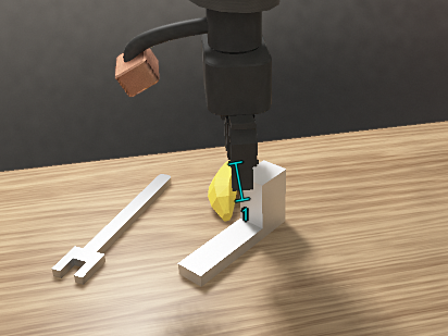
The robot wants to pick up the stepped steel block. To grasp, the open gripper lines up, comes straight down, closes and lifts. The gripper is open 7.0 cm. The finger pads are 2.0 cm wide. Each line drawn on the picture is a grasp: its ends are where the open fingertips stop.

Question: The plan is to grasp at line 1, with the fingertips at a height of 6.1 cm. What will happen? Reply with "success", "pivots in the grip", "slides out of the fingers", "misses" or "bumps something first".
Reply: slides out of the fingers
